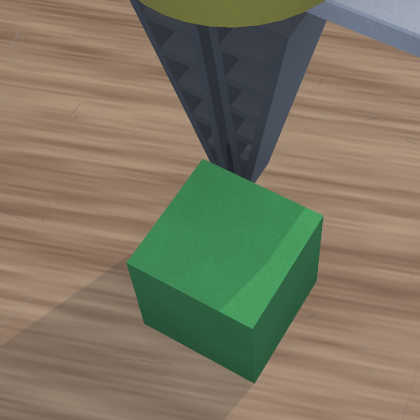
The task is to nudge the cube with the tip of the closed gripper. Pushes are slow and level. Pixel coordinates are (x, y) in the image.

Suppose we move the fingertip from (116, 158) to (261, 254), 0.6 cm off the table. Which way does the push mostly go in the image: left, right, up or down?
right

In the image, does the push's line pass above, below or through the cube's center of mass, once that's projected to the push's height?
Above it

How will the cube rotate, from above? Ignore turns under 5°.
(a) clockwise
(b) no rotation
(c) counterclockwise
a
